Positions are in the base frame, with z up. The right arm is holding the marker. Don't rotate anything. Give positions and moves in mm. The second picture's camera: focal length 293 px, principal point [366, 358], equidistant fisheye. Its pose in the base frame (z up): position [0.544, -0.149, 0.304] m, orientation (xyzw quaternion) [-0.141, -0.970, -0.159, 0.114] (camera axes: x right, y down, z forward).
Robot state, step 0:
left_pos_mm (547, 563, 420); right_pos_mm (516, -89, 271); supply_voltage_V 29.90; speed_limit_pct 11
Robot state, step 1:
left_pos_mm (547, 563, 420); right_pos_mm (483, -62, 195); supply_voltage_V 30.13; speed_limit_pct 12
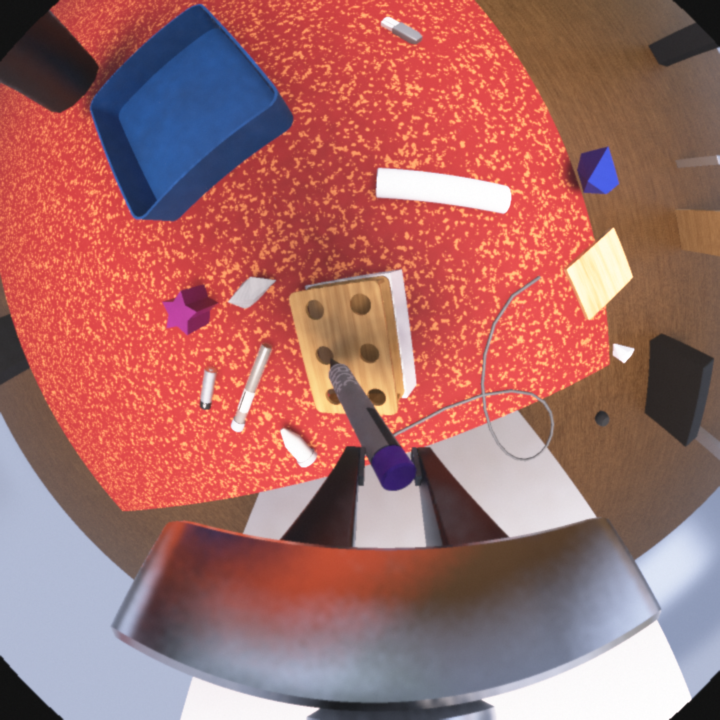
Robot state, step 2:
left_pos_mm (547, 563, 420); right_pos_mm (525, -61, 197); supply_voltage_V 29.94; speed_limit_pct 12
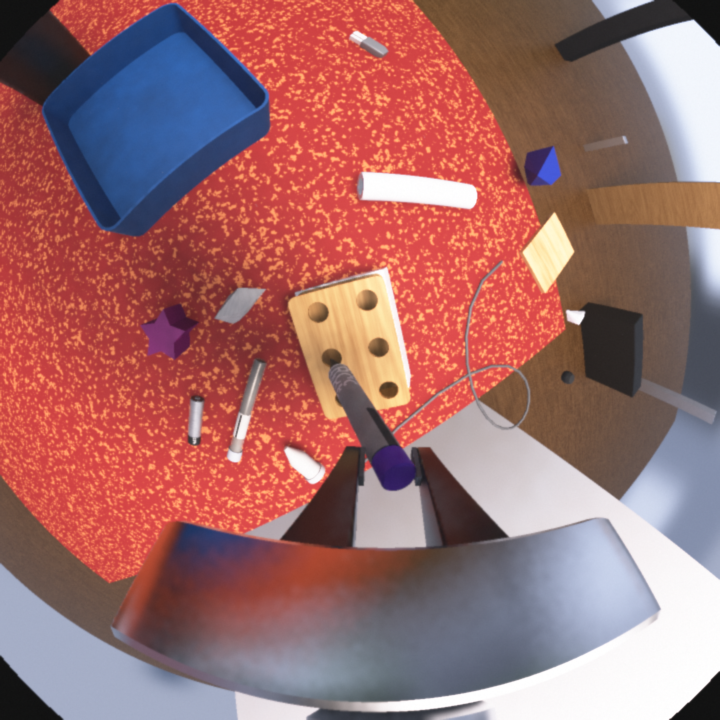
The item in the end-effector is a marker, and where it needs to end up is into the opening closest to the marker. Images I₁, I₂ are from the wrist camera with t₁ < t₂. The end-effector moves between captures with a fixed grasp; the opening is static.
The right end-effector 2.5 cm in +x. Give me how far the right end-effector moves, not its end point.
(25, 0, 0)
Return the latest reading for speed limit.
12%
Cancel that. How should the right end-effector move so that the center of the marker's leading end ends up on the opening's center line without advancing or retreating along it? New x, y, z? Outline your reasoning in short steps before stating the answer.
Now at (525, -61, 197)
Move by (-1, -1, 0)
x: 525 - 1 = 524
y: -61 - 1 = -62
z: 197 + 0 = 197
Final answer: (524, -62, 197)
